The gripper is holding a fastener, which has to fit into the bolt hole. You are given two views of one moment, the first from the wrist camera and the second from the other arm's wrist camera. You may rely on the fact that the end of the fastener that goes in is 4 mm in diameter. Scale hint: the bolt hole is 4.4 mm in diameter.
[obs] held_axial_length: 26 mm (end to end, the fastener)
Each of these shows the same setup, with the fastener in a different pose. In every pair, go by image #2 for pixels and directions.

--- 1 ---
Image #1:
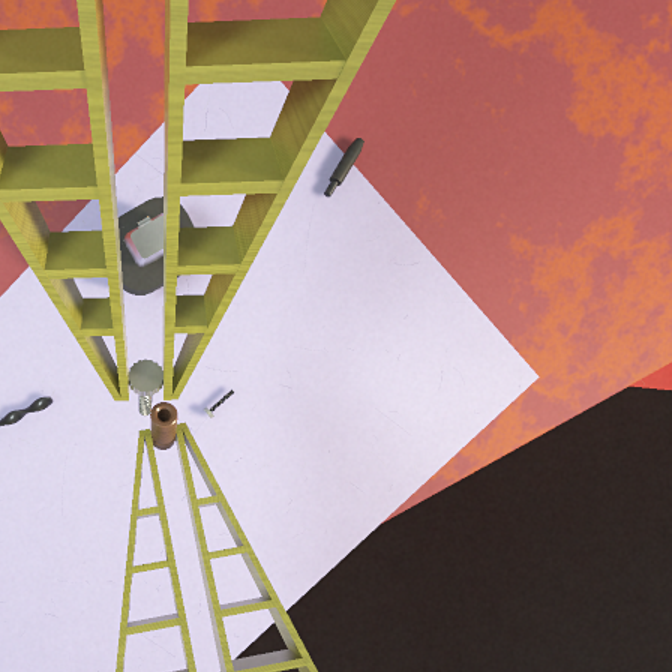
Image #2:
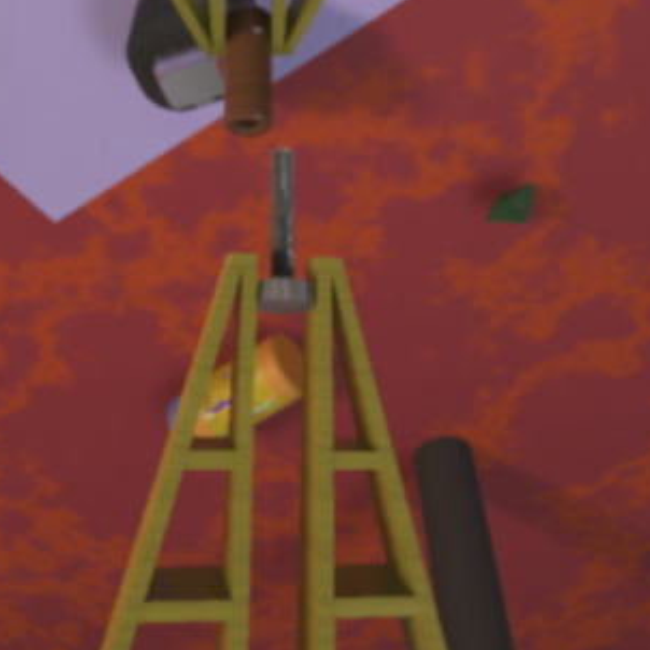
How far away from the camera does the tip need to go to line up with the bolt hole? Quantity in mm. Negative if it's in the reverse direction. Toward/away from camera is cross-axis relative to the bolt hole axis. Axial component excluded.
-0.6
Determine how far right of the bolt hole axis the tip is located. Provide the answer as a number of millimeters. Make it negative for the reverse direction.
6.0

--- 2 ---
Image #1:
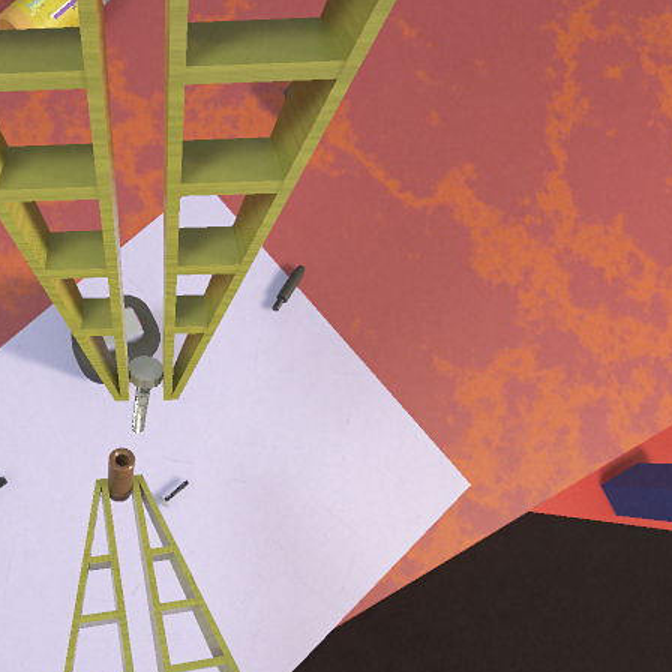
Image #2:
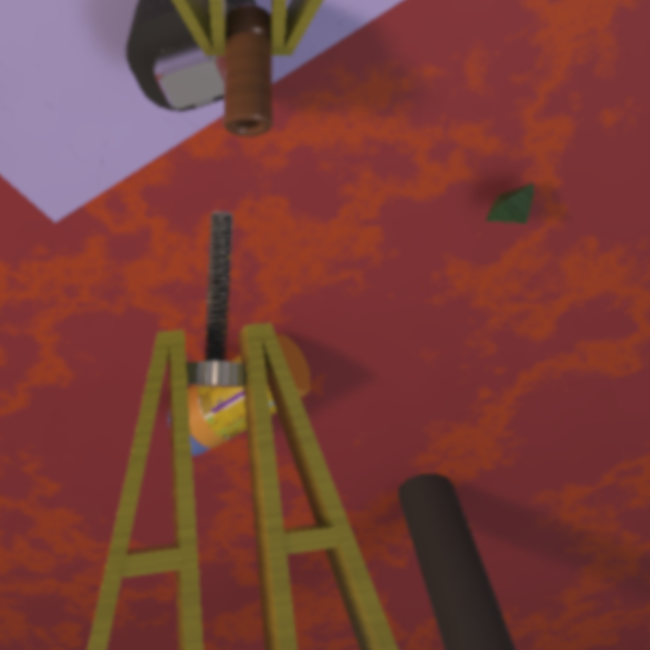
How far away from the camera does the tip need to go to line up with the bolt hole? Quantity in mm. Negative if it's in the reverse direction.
-0.9
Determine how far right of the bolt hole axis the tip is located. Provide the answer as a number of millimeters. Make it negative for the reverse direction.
-4.2
